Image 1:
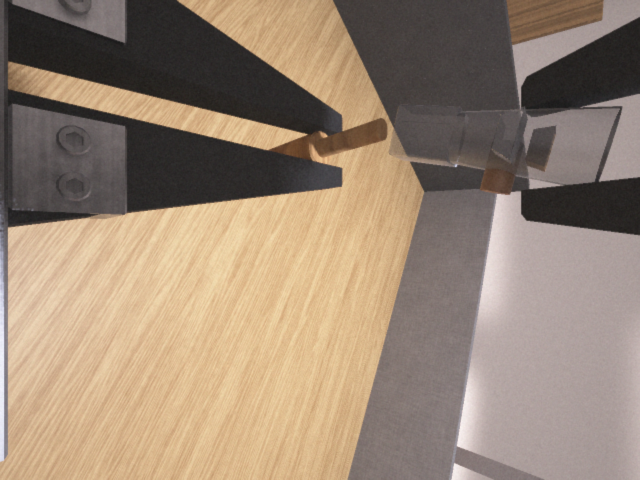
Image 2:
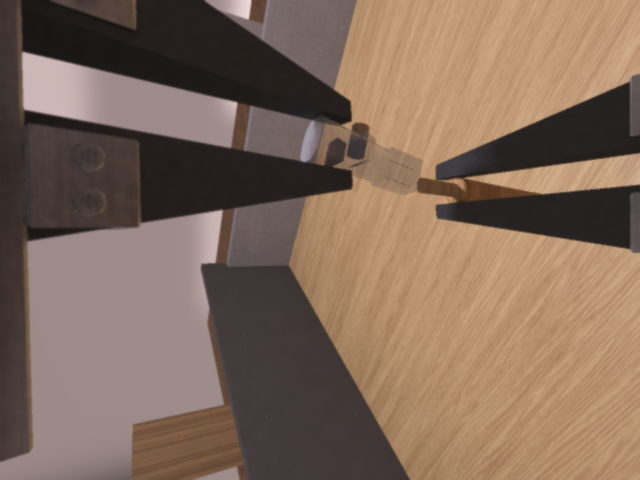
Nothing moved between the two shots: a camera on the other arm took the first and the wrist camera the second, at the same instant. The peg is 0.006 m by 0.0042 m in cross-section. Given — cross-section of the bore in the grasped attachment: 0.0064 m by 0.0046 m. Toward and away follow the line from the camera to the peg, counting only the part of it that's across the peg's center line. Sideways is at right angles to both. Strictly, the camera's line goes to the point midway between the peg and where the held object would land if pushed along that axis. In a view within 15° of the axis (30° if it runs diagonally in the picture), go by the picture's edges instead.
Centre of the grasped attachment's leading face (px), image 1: (400, 133)
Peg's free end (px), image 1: (382, 129)
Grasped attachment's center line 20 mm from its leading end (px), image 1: (482, 140)
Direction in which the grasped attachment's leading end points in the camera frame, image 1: [-0.80, -0.25, 0.54]
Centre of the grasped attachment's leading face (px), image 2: (411, 178)
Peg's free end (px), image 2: (421, 185)
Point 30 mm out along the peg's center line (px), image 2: (369, 177)
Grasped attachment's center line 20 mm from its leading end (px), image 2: (367, 161)
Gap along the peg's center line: 5 mm
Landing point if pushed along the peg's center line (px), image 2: (419, 179)
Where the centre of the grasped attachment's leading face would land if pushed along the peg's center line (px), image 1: (384, 138)

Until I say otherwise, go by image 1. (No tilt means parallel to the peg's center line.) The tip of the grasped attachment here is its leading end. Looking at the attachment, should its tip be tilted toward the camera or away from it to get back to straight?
away

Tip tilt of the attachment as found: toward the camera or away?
As found, the tip is tilted 10° toward the camera.

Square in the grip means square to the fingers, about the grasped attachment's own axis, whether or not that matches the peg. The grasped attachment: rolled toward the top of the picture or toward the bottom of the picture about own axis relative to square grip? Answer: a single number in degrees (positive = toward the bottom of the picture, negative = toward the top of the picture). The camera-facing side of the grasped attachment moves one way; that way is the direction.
+2

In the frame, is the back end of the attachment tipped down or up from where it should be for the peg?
down

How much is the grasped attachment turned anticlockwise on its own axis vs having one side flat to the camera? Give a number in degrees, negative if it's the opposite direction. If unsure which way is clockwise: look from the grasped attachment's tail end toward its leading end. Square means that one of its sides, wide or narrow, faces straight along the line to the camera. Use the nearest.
-11

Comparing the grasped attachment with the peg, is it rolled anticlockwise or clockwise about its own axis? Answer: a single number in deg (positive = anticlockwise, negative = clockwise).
0
